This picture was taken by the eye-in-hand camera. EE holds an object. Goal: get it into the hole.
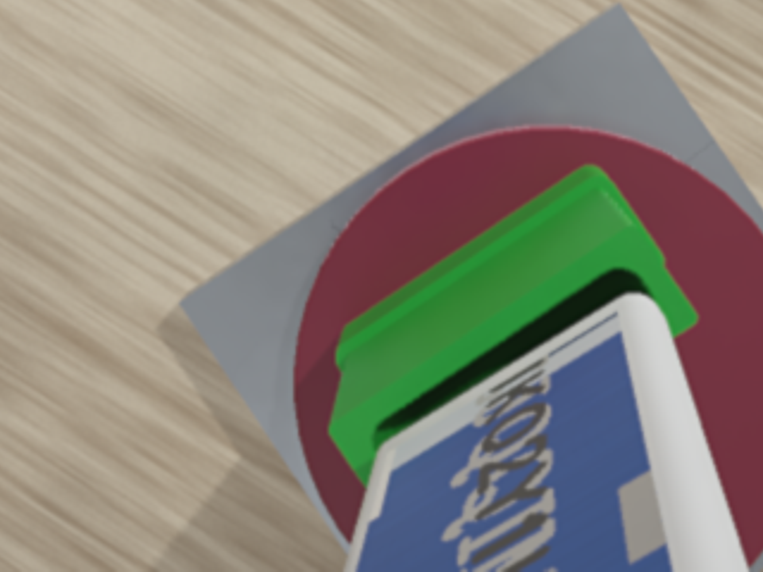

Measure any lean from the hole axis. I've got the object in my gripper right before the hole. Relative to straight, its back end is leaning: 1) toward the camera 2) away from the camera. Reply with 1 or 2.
2
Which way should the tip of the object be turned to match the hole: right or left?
Left
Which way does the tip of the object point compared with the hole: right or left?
Right
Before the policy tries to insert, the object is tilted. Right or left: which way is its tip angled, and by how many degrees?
Right, 6 degrees
